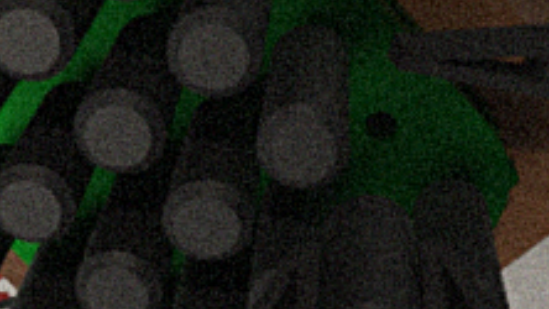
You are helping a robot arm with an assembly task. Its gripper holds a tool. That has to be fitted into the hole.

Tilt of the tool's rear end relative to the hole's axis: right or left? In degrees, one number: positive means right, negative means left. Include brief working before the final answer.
Tip at (367, 194)
30 mm back along its center line: (369, 268)
If it were straight, that would be at (369, 282)
The difference has a component of 0.8 px right
At about 6.73 px/mm, that's 0.8 / 6.73 = 0.1 mm
Its rear end leans asin(0.1 / 30) = 0° that way
=> 0
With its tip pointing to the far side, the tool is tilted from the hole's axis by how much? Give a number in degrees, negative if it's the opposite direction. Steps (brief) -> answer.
Tip at (367, 194)
30 mm back along its center line: (369, 268)
If it were straight, that would be at (369, 282)
The difference has a component of 13.0 px to the near side
At about 5.77 px/mm, that's 13.0 / 5.77 = 2.3 mm
Its rear end leans asin(2.3 / 30) = 4° that way, so its tip points to the far side
=> 4
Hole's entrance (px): (380, 125)
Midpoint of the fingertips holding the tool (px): (369, 262)
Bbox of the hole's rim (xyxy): [364, 110, 397, 140]
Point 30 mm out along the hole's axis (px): (385, 194)
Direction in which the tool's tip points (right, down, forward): [0.02, -0.20, 0.98]
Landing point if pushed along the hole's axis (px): (365, 129)
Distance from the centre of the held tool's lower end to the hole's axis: 3.1 mm
